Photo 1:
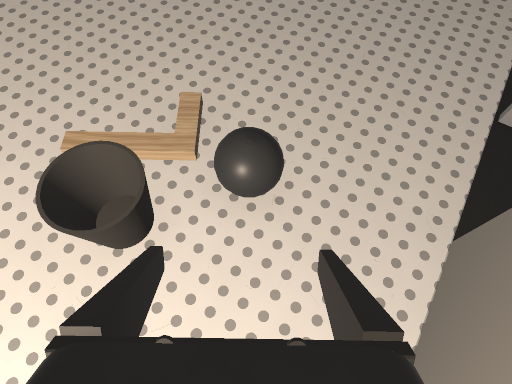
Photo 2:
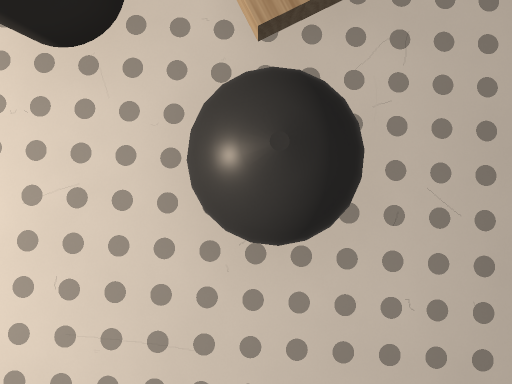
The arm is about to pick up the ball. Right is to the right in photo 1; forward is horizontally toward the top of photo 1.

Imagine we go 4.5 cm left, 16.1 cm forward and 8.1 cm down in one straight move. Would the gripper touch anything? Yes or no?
No
